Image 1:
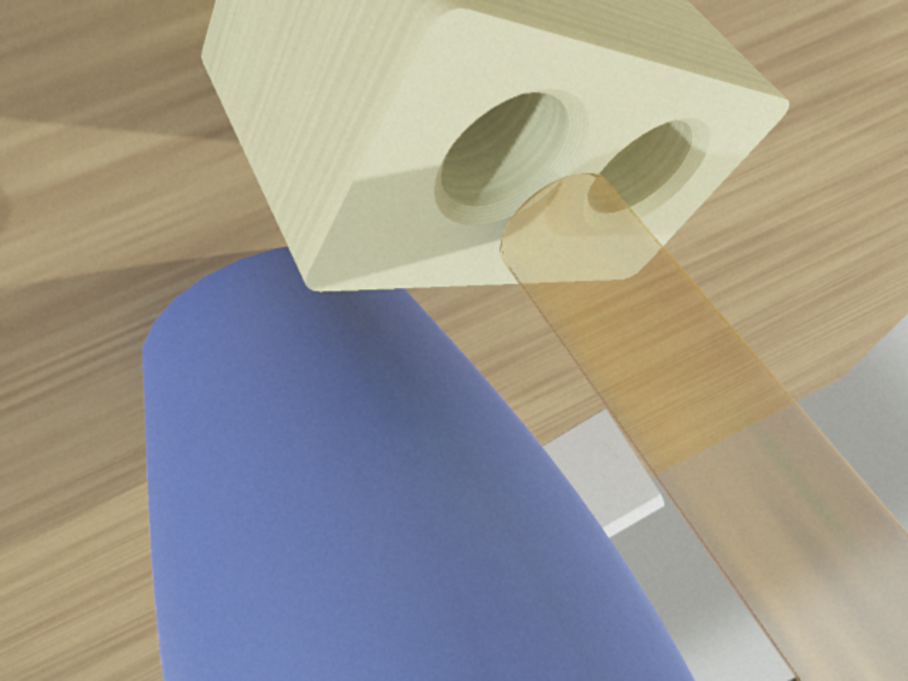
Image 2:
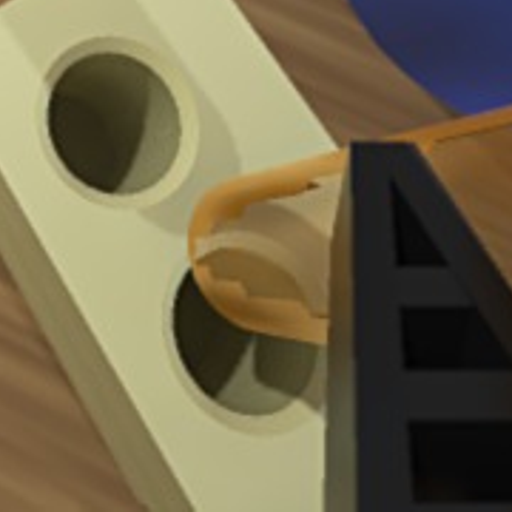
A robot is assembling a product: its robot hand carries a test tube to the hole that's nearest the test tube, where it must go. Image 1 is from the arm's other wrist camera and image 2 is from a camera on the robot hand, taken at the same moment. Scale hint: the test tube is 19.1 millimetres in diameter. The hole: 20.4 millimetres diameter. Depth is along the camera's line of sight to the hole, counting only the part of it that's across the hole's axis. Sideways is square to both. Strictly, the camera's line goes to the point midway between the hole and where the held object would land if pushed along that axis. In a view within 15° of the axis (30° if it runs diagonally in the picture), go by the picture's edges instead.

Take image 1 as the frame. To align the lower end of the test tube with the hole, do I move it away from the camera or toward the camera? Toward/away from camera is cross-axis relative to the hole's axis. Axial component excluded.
toward
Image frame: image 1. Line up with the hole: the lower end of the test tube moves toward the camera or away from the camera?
toward
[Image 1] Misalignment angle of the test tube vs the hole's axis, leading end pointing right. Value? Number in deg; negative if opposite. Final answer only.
-2
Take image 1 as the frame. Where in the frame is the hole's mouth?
(512, 162)
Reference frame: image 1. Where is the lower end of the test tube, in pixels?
(551, 219)
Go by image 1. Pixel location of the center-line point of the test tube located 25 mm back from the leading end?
(651, 347)
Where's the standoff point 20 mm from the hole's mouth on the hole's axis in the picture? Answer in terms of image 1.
(586, 268)
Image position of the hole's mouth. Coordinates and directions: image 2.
(250, 329)
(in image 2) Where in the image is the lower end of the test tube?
(255, 251)
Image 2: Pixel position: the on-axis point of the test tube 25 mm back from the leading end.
(323, 249)
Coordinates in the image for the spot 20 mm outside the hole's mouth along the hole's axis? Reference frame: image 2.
(307, 339)
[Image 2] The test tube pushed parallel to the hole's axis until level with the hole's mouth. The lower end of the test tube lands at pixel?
(241, 252)
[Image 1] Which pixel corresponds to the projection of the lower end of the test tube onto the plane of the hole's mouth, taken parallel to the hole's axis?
(533, 192)
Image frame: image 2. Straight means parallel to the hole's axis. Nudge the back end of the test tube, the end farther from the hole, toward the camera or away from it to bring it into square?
Away from it
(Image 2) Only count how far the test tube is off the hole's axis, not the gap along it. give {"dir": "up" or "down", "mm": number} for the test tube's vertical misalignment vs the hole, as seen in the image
{"dir": "up", "mm": 10}
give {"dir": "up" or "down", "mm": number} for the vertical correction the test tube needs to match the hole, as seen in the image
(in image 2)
{"dir": "down", "mm": 10}
